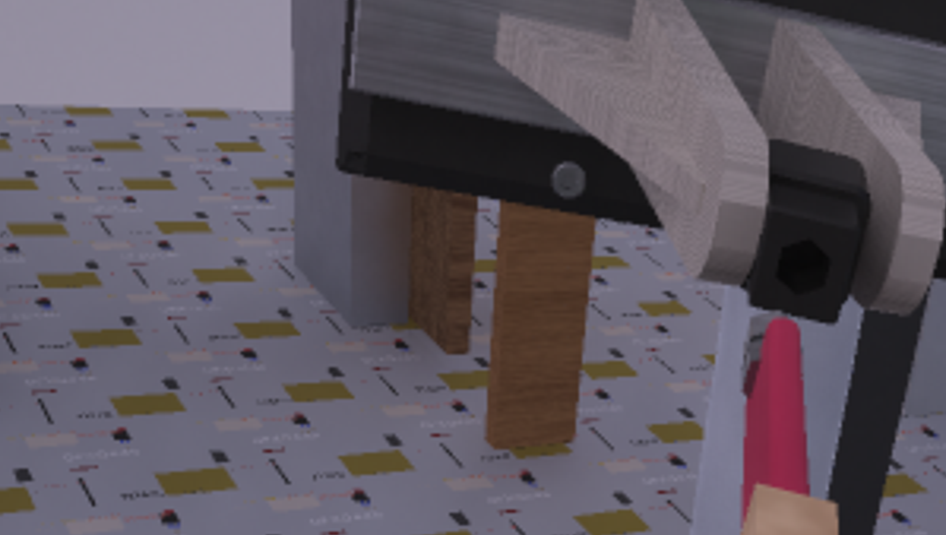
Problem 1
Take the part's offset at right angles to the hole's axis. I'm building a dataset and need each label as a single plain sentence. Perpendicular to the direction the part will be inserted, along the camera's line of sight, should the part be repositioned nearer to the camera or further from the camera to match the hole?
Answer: It should be repositioned further from the camera.
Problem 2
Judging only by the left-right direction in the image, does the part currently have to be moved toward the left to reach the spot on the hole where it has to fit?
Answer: No
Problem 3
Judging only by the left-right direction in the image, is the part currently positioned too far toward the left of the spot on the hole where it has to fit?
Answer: Yes
